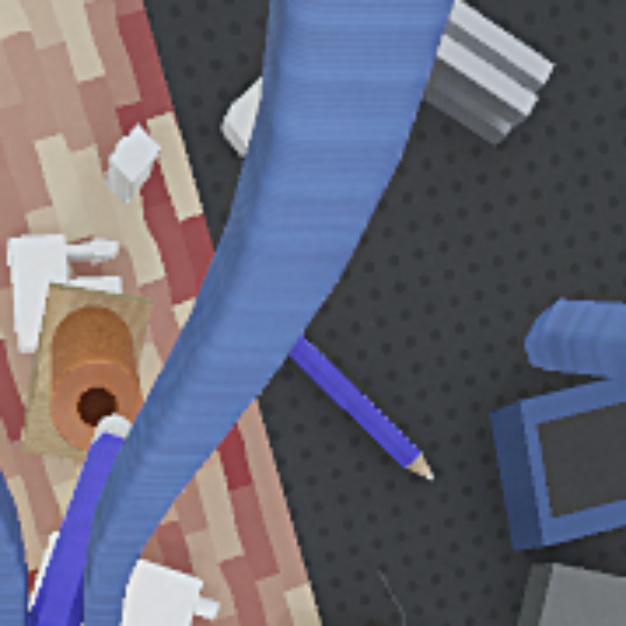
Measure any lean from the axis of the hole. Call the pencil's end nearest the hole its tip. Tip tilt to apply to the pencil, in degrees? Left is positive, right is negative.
+11°
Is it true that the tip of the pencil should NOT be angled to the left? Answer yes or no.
no
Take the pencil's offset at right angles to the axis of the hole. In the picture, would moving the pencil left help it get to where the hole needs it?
Yes
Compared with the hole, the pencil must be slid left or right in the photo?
Left
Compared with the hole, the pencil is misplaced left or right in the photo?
Right
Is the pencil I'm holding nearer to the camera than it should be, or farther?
It's farther than it should be.
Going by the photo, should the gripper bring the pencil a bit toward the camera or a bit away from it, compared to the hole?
A bit toward the camera, 1.6 mm.
